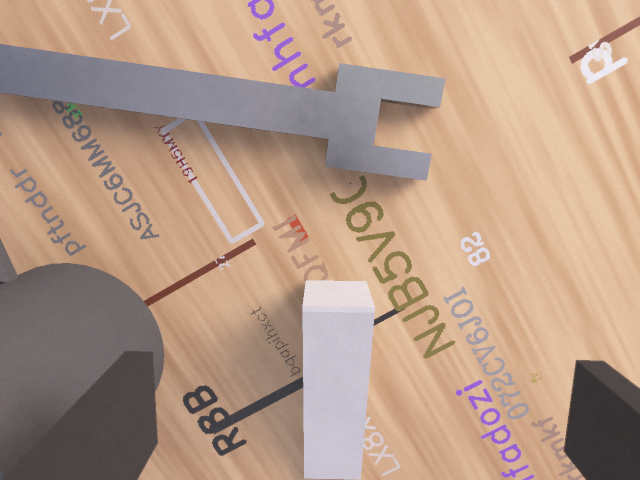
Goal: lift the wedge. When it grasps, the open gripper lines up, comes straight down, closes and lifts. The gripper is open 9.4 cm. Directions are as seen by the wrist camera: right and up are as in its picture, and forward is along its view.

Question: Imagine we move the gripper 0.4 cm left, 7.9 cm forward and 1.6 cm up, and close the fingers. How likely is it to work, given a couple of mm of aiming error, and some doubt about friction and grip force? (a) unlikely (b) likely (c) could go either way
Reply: b

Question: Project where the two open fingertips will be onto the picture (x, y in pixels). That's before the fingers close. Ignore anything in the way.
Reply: (215, 290) and (451, 295)
